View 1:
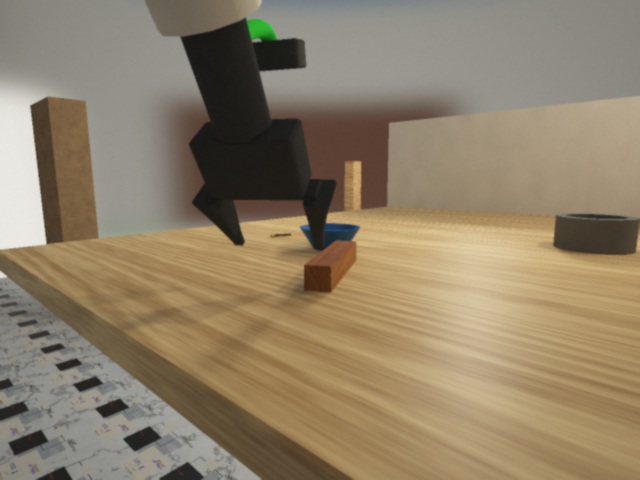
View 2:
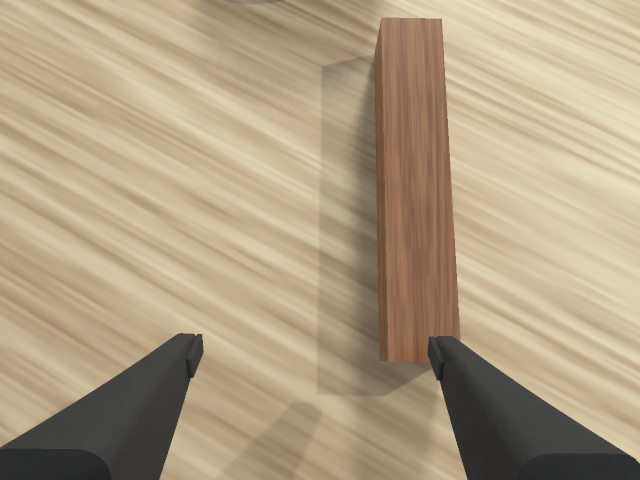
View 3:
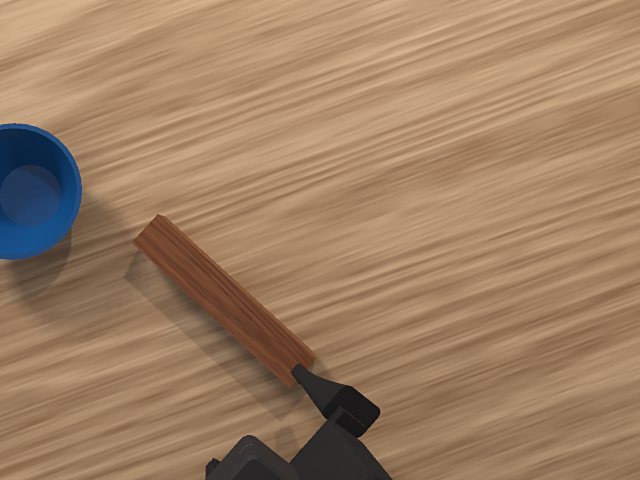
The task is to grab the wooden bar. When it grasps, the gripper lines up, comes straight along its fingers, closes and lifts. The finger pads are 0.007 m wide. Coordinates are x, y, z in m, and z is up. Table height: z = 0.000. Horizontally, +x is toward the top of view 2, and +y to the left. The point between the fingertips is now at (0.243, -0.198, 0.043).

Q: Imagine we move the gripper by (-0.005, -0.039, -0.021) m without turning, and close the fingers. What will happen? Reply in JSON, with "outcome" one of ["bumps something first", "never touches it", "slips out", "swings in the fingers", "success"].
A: {"outcome": "success"}

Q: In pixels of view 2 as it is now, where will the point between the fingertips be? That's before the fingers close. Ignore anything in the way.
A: (421, 359)

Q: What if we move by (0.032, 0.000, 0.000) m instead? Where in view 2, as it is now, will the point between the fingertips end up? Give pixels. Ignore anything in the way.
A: (315, 250)

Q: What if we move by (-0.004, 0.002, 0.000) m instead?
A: (310, 356)

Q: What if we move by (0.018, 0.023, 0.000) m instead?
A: (248, 289)

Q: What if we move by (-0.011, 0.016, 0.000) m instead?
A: (265, 378)
